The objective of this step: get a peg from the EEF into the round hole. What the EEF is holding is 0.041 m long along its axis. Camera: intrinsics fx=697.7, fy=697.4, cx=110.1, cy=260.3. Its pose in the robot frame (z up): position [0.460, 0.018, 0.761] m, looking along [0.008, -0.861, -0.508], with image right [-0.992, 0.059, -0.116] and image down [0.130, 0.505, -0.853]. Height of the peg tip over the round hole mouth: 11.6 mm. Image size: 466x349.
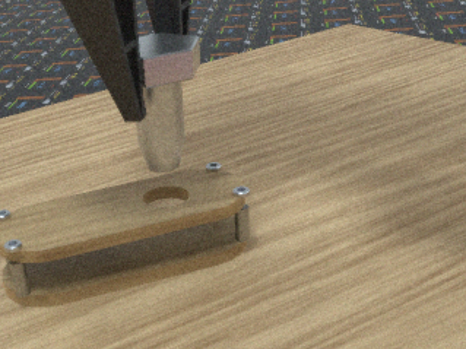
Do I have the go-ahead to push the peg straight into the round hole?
Yes. It's lined up and straight, so slide it straight in.
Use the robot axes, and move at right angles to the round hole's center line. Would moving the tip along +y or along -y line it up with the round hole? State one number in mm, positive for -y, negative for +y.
0.0
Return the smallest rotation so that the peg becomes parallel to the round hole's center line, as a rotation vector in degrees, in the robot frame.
[0, 0, 0]
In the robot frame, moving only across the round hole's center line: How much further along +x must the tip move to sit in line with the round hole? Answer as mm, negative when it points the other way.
0.0
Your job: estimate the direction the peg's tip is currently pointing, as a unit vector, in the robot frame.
[0.00, 0.00, -1.00]
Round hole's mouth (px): [165, 196]
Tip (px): [163, 166]
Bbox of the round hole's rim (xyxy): [142, 186, 189, 206]
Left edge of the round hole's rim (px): [142, 198]
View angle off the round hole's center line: 64.2 degrees
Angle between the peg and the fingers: 5.5 degrees
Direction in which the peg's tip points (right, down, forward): [0.11, 0.85, 0.51]
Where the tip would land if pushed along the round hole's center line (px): [165, 196]
